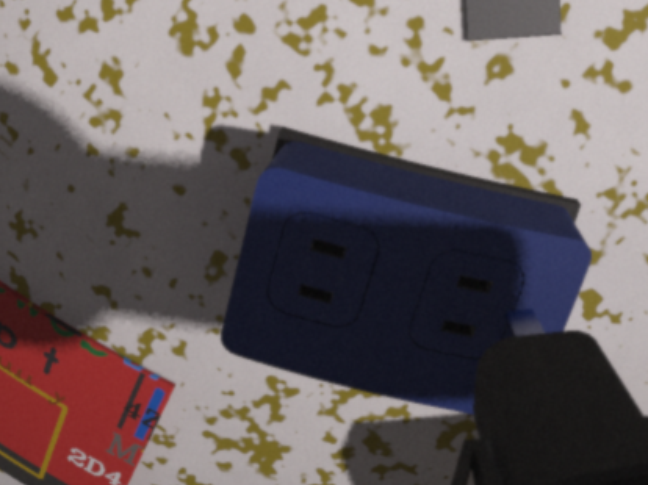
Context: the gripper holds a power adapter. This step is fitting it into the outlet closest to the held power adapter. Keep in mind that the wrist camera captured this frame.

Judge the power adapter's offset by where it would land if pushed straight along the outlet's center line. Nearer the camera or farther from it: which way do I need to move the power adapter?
Nearer the camera.
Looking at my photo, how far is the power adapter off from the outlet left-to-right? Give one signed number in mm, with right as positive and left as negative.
+10.0 mm
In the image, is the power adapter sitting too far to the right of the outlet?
Yes
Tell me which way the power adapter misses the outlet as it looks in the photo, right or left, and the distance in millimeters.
Right, 10.0 millimeters
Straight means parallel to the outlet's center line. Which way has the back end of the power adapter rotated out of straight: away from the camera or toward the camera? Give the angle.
Away from the camera, 3°
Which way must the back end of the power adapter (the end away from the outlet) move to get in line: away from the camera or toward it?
Toward it
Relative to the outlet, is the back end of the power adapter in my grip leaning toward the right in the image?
Yes
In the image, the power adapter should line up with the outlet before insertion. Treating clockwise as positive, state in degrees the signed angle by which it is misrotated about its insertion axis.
-14°
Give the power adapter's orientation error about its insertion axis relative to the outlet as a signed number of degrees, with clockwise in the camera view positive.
-14°
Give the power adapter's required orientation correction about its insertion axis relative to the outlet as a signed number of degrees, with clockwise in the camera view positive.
14°
